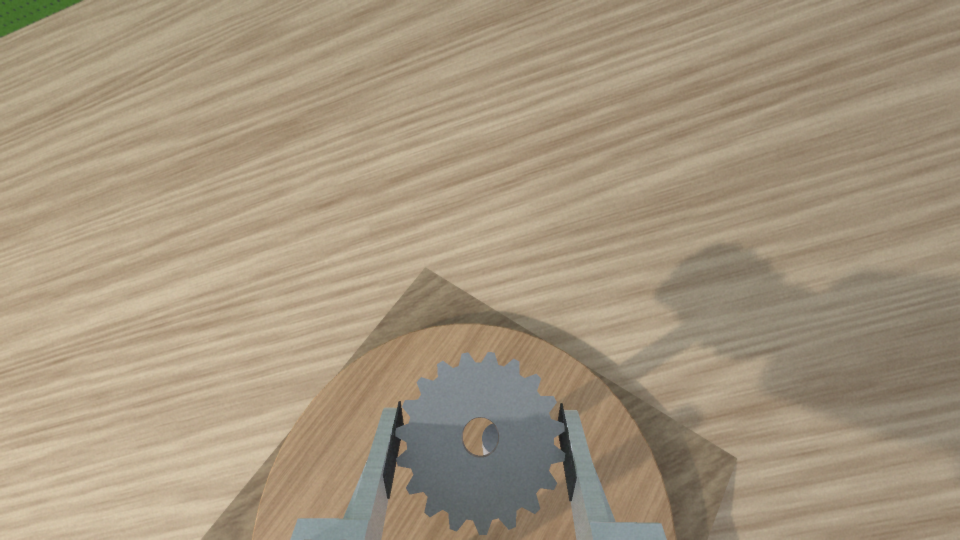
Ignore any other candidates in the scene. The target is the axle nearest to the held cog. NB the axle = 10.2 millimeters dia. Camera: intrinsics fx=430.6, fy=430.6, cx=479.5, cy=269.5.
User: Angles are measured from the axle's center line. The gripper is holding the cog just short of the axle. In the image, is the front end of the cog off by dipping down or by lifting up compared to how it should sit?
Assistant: up
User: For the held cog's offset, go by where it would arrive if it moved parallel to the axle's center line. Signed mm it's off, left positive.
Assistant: 5.5 mm
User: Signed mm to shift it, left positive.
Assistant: -5.5 mm
